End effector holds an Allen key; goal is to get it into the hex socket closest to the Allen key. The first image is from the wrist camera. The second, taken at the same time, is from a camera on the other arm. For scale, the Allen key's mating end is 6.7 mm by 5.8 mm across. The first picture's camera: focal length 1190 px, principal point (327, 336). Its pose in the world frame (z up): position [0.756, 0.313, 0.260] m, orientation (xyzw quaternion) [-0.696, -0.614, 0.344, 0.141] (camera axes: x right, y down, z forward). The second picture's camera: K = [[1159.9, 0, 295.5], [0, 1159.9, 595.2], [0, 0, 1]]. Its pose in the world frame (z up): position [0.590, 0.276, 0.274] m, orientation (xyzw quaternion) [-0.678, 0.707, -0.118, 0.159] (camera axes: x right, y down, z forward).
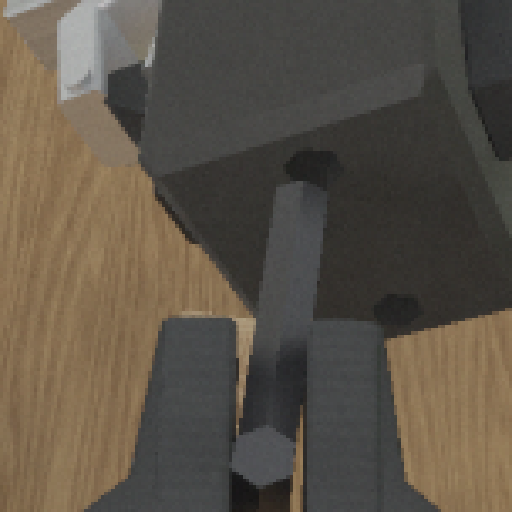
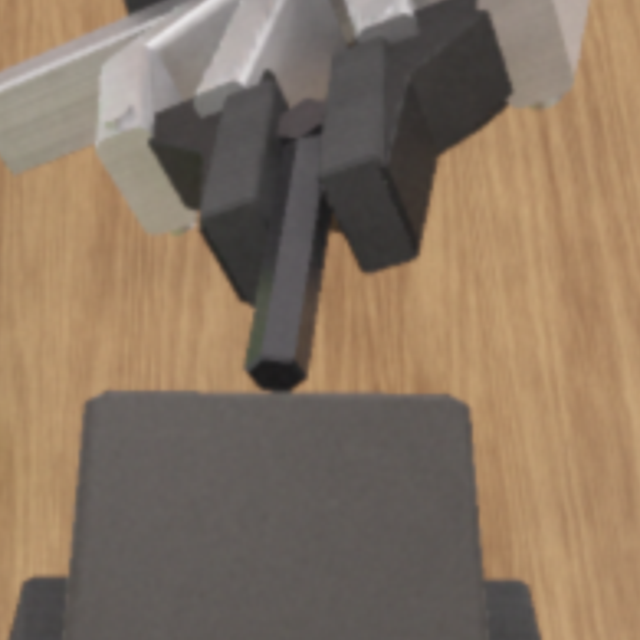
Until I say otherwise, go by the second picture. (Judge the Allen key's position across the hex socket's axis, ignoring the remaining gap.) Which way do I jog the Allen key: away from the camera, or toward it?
away

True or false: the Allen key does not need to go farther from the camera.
False

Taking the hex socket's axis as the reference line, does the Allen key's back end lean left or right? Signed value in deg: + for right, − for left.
+7

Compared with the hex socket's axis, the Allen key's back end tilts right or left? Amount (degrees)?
7° right

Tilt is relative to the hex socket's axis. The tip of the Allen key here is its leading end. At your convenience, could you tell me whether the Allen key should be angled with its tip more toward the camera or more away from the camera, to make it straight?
Away

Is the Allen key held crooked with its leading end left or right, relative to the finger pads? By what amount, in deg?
6° left

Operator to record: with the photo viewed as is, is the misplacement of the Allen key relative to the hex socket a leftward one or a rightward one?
Rightward
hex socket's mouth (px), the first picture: (314, 169)
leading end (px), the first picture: (302, 196)
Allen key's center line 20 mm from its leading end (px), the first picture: (281, 344)
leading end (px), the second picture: (275, 376)
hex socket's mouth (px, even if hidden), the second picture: (266, 425)
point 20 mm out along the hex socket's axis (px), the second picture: (267, 271)
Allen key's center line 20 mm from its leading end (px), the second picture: (298, 233)
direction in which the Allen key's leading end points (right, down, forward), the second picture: [-0.12, 0.88, -0.46]
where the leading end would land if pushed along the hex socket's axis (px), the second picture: (274, 418)
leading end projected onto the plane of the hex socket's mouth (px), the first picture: (303, 164)

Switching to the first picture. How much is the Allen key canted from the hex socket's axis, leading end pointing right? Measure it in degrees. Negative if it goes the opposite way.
+5

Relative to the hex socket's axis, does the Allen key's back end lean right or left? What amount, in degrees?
5° left
